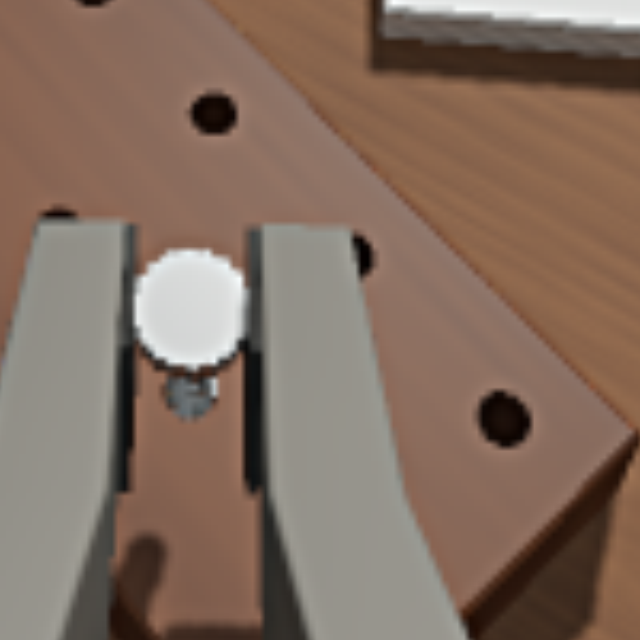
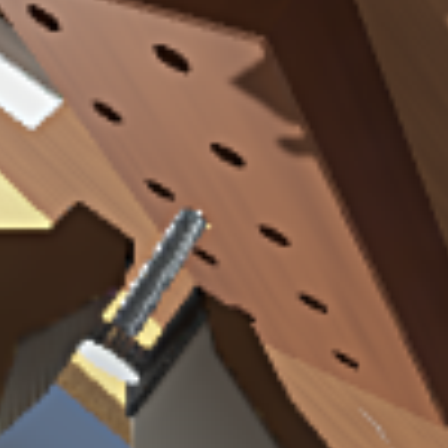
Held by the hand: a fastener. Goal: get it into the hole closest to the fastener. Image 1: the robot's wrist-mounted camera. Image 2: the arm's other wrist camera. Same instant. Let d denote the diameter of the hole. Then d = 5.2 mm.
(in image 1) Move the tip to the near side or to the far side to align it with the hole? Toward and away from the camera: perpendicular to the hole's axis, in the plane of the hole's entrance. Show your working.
Image 1: tip at x=190, y=398, hole at x=190, y=391
Image 2: tip at x=194, y=216, hole at x=227, y=155
Let g be the gap along the axis, d the offset away from image 1's camera, and s the offset to the right in image 1
s ≈ 0.0 mm
In image 1 it looks -0.6 mm out along the axis: 0.38 g + 0.92 d = -0.6
In image 2 it looks 8.5 mm out along the axis: 0.94 g + 0.34 d - 0.04 s = 8.5
Solving: g = 10.9 mm, d = -5.2 mm
So: far side
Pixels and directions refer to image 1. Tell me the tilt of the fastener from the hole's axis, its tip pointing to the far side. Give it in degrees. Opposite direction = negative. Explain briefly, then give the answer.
If it were straight, the fastener would be seen about 22° from end-on
It's seen about 18° from end-on
Its back end leans 22 - 18 = 4° to the near side, so its tip points to the far side
So: 4
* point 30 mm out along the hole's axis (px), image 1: x=192, y=240
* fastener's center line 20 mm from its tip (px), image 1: x=191, y=313
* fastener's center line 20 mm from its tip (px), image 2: x=110, y=351
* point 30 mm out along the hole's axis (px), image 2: x=102, y=348
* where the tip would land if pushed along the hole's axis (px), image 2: x=239, y=146
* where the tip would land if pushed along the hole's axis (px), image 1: x=190, y=447
